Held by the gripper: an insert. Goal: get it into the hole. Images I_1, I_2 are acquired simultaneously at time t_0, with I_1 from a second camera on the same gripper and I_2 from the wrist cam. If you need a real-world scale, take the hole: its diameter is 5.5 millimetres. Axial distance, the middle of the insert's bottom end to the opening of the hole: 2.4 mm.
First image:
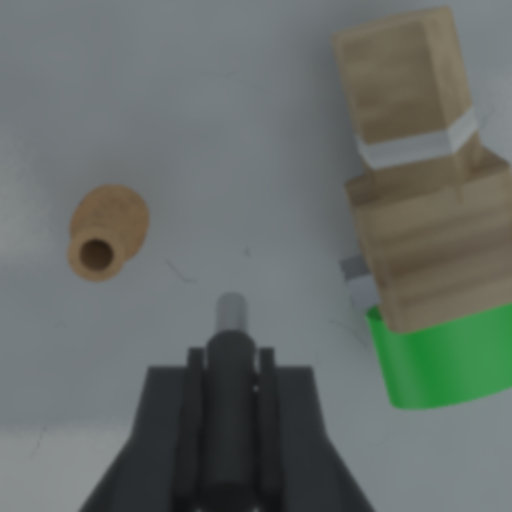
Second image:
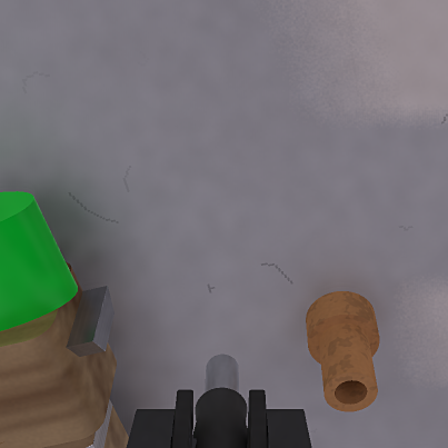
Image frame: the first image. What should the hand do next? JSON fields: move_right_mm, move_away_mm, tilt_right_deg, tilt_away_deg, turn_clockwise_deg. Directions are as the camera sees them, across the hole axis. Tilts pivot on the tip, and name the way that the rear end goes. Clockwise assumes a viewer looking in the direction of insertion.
{"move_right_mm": -22.4, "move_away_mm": -3.4, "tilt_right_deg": -1, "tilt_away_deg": -12, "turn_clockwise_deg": 0}

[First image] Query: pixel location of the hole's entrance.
(96, 255)

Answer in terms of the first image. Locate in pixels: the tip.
(232, 304)

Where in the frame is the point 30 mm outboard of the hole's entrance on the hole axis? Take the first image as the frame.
(56, 342)

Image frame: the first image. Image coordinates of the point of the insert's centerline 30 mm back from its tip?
(228, 447)

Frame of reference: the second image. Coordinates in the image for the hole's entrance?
(350, 392)

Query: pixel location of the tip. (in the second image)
(222, 367)

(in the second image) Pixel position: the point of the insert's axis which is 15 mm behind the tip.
(220, 425)

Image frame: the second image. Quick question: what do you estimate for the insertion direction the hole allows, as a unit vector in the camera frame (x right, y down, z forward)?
[-0.05, -0.50, 0.86]

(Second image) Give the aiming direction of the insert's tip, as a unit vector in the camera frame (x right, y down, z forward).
[-0.08, -0.32, 0.95]

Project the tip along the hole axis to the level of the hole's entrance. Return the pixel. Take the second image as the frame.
(222, 357)

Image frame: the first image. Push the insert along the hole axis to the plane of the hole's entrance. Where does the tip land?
(232, 298)
